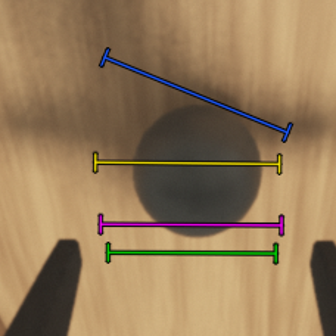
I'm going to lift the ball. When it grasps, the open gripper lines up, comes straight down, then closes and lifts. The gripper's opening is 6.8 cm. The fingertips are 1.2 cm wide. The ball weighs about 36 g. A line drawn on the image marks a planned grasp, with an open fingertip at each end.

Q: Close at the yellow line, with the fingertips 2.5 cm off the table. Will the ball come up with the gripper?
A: Yes.
